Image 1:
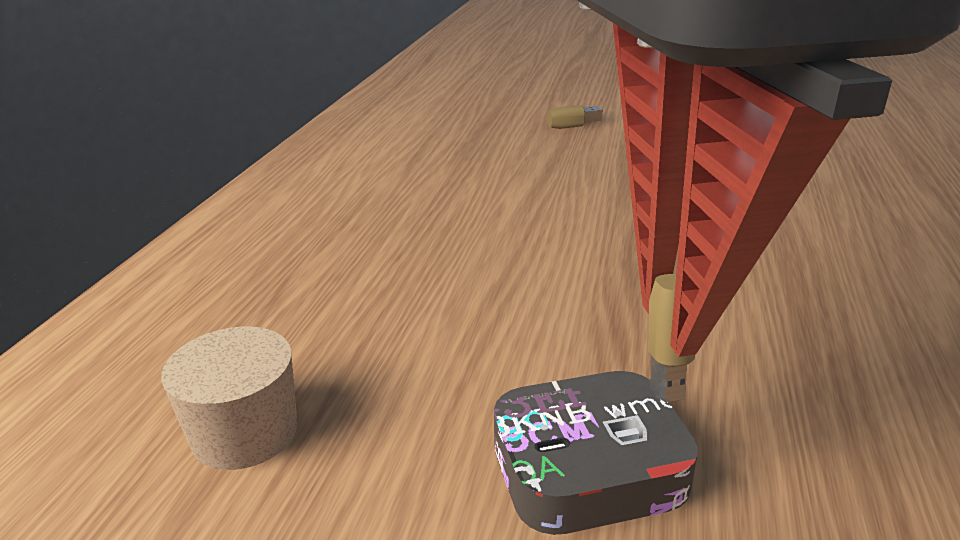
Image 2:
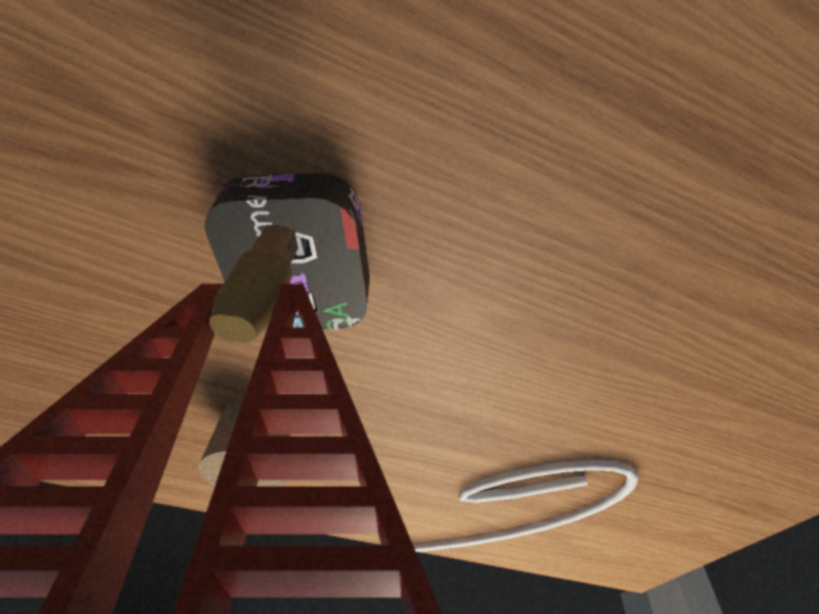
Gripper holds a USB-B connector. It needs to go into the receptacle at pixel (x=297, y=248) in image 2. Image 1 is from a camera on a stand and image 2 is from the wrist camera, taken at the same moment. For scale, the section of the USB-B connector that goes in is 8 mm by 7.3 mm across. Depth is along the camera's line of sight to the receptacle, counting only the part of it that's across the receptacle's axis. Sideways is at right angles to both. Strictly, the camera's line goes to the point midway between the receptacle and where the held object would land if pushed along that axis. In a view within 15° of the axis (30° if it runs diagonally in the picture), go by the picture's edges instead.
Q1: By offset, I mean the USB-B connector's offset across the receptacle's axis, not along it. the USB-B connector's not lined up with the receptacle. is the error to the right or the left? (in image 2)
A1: to the left
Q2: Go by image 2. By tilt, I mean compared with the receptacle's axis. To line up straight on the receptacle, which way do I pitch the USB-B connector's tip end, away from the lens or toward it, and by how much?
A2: Away from the lens, 4°
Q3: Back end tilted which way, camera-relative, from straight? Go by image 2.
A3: Away from the camera.
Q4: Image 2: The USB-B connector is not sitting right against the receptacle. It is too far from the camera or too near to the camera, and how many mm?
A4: Too near to the camera, by 10.1 mm.
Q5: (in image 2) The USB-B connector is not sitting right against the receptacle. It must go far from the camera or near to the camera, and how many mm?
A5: Far from the camera, by 10.1 mm.
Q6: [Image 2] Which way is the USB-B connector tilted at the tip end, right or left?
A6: Right
